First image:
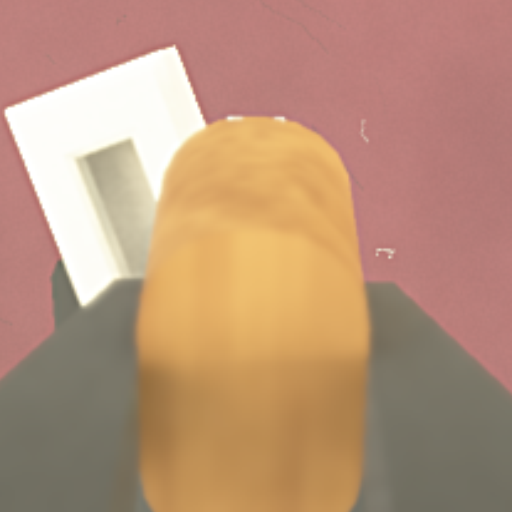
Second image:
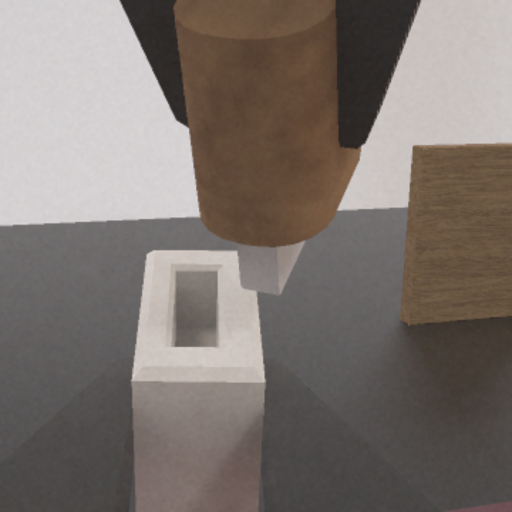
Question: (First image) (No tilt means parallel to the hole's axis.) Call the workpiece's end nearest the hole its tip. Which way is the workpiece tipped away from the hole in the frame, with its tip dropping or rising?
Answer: rising

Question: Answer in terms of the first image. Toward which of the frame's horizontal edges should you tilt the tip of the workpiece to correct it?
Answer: Toward the bottom edge

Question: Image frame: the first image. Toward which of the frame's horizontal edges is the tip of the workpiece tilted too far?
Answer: Toward the top edge

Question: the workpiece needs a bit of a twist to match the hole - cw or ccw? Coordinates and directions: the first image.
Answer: ccw

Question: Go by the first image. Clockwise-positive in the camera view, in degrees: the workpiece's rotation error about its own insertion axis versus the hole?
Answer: 21°

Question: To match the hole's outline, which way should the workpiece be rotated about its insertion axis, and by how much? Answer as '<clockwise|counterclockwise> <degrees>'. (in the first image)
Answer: counterclockwise 21

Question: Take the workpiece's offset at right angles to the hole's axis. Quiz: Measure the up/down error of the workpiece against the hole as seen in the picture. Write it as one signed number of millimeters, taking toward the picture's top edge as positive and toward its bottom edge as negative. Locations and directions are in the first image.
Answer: +4 mm

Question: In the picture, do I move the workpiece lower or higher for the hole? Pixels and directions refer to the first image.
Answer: Move it lower in the picture.

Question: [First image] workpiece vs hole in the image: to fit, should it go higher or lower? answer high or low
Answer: low

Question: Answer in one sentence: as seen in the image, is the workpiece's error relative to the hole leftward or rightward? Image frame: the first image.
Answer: Its error is rightward.

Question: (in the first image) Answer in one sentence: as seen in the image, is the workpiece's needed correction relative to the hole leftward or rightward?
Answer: Its needed correction is leftward.

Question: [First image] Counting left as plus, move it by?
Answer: 11 mm
